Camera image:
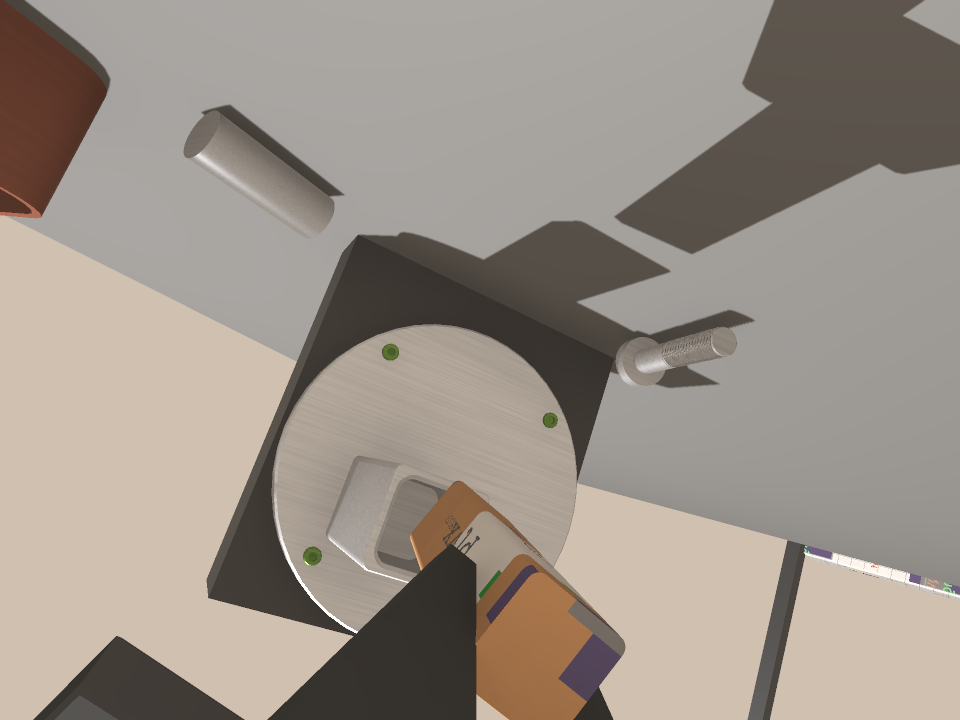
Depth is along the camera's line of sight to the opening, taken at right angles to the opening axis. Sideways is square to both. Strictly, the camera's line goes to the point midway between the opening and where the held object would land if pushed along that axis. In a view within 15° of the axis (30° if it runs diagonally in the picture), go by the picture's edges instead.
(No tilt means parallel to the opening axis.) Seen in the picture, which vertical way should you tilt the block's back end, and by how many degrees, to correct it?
Up, 10°
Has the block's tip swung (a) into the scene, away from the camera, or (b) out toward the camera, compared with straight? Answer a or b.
a
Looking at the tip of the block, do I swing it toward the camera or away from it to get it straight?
Toward
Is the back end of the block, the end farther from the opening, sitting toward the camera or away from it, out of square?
Toward the camera
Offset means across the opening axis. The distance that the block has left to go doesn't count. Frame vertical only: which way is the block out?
Toward the top
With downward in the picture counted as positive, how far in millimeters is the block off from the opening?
-3 mm
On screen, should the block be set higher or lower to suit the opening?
lower
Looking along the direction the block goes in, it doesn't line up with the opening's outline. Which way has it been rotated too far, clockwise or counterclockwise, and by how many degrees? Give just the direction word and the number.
clockwise 19
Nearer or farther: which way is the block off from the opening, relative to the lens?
Farther
